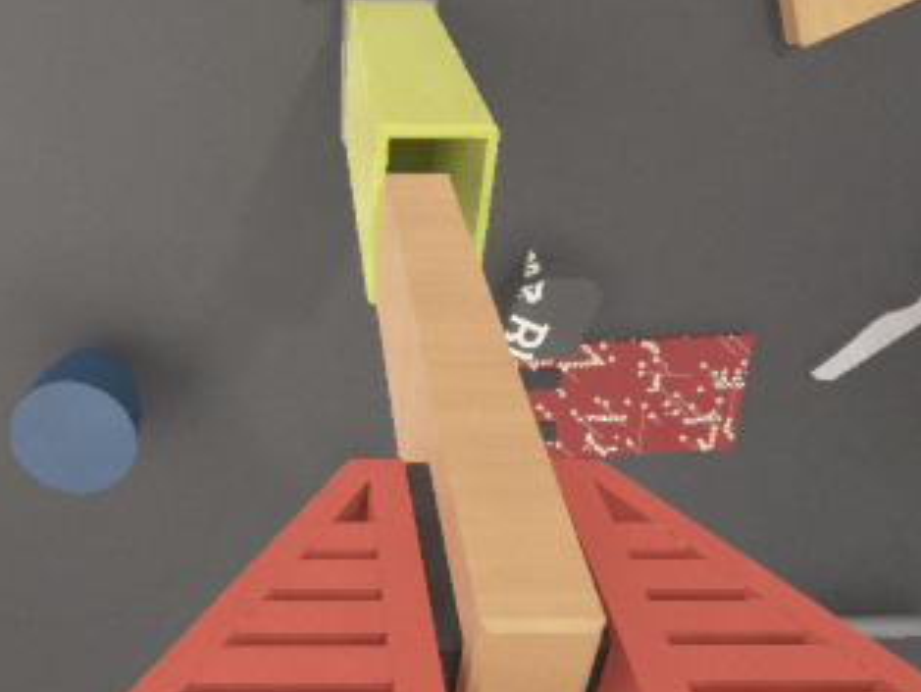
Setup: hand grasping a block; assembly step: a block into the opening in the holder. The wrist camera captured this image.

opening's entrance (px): (430, 221)
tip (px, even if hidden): (410, 238)
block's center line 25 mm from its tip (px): (432, 332)
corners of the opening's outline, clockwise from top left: (388, 136), (488, 137), (467, 297), (377, 296)
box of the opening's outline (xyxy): [377, 136, 488, 297]
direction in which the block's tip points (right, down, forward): [-0.02, -0.62, 0.78]
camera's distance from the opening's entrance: 13.8 cm
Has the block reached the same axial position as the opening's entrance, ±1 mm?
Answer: no
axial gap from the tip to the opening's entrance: 8.1 mm
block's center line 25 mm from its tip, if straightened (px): (432, 332)
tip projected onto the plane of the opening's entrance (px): (404, 214)
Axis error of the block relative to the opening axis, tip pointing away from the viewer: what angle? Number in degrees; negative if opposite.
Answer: 0
